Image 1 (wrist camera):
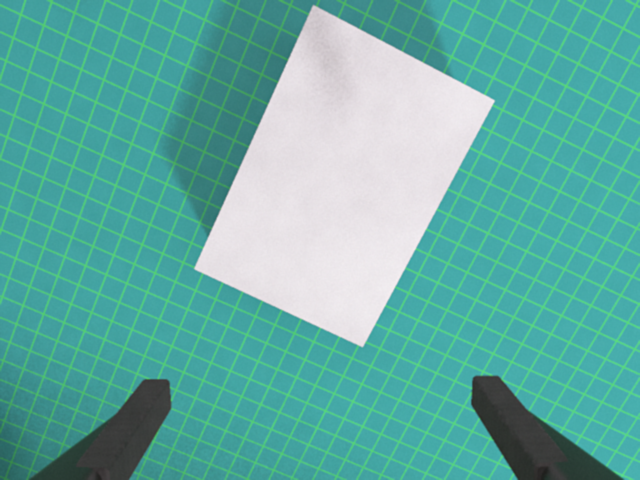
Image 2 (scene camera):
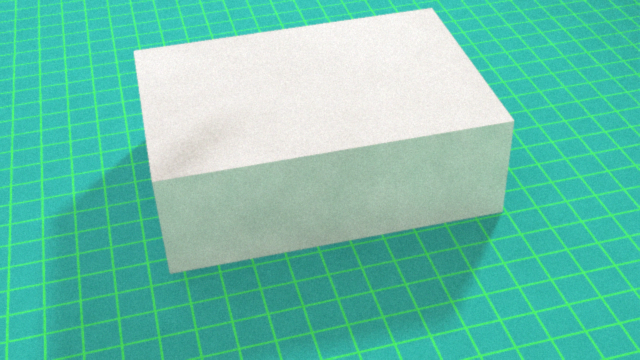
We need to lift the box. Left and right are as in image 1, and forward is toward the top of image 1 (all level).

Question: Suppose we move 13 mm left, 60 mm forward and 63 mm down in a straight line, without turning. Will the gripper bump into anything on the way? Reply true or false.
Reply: false
